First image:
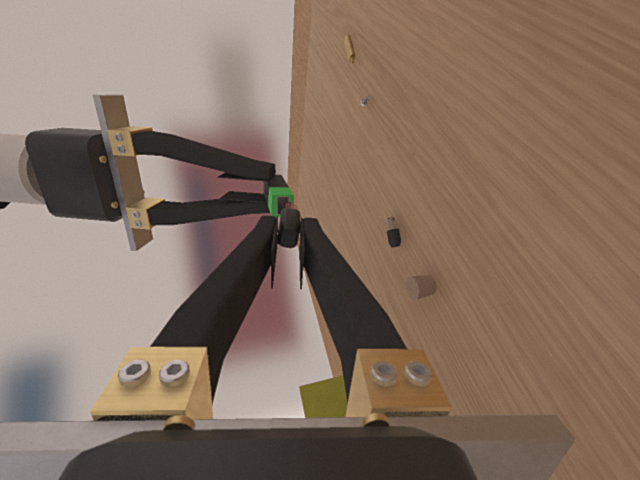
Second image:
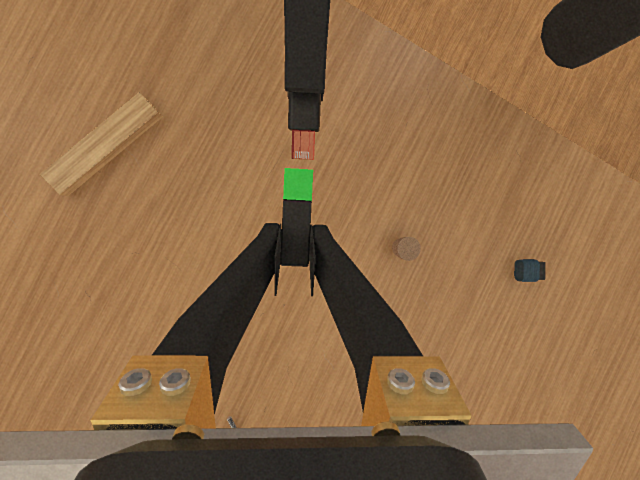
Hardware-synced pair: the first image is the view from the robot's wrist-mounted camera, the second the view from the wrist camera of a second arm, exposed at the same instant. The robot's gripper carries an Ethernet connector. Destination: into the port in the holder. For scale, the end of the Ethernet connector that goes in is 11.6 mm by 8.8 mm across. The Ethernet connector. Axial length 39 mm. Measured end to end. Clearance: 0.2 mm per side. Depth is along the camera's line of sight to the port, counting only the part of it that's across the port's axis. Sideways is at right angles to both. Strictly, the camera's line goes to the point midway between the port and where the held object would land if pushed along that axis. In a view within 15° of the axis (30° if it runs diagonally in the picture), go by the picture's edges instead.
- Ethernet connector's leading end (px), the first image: (289, 212)
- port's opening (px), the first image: (282, 205)
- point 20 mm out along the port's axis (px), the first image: (288, 217)
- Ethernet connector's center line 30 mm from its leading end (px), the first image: (288, 231)
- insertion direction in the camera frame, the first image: [-0.26, -0.44, 0.86]
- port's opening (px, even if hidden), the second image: (299, 171)
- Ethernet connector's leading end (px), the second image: (302, 159)
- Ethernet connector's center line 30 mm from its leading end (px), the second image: (304, 100)
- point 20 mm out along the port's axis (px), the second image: (301, 133)
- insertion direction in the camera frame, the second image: [-0.05, 1.00, 0.04]
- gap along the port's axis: 7 mm
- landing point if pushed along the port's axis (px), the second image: (302, 172)
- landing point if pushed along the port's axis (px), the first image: (287, 208)
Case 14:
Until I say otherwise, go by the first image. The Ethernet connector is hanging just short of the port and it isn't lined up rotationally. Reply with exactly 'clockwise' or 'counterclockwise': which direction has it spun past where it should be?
clockwise
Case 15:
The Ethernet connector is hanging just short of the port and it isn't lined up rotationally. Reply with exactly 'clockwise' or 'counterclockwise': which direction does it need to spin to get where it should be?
counterclockwise
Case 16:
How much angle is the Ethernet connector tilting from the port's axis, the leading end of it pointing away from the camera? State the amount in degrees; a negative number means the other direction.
5
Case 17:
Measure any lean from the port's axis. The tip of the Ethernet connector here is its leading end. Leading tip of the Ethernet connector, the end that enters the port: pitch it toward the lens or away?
Toward the lens
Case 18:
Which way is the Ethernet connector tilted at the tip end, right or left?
Right
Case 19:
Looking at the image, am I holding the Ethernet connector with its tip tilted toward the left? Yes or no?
No
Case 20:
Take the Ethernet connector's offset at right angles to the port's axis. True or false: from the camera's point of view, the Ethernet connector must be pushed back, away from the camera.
False
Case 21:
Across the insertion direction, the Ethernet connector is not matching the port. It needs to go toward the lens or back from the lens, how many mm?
Toward the lens, 3 mm.
